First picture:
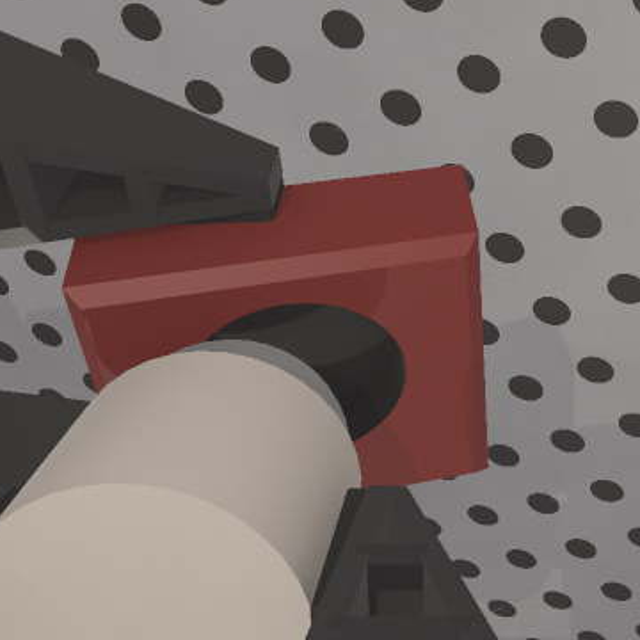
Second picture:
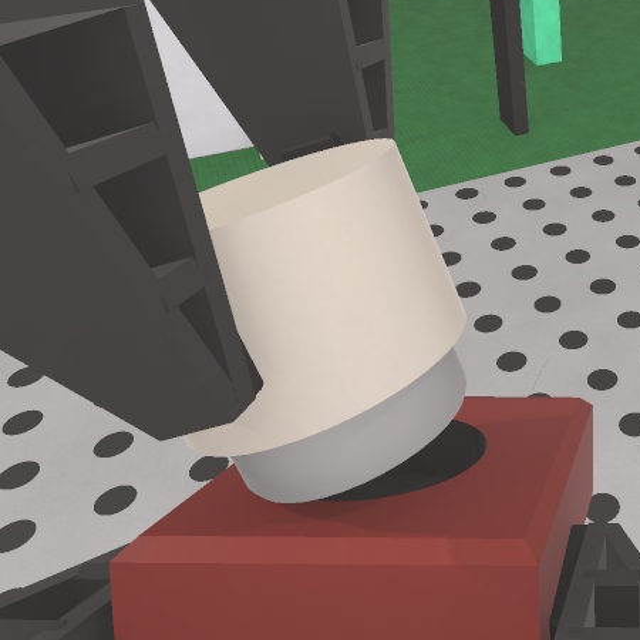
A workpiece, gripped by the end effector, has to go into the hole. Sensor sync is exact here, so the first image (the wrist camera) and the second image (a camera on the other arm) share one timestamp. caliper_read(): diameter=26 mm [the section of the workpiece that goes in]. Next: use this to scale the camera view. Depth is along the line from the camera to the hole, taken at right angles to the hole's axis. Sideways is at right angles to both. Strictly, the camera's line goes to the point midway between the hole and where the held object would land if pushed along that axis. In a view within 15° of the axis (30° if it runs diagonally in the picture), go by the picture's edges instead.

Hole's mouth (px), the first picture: (297, 384)
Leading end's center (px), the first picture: (240, 433)
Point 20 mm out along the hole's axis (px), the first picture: (298, 524)
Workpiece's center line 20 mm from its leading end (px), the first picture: (180, 551)
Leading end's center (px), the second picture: (364, 430)
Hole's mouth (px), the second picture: (380, 452)
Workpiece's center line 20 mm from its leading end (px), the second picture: (292, 282)
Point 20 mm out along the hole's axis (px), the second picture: (375, 299)
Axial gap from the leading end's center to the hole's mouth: 6 mm
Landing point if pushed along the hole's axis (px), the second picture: (365, 475)
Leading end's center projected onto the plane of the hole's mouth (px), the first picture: (242, 397)
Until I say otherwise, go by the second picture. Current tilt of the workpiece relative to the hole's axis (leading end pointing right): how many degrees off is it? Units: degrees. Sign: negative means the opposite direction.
20
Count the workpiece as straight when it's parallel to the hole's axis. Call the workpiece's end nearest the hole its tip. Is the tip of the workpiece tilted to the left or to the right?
The tip is tilted to the right.
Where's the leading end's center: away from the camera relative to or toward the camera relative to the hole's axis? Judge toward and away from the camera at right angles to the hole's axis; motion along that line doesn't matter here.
Toward
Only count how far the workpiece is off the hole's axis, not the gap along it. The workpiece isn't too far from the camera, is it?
No, it isn't.
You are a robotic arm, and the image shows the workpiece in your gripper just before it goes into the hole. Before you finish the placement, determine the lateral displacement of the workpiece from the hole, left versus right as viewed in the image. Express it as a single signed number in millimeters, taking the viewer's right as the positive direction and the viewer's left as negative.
-2 mm
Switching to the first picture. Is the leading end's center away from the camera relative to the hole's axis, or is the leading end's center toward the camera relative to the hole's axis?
Away
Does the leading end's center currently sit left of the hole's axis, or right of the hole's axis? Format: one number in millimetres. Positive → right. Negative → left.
-6
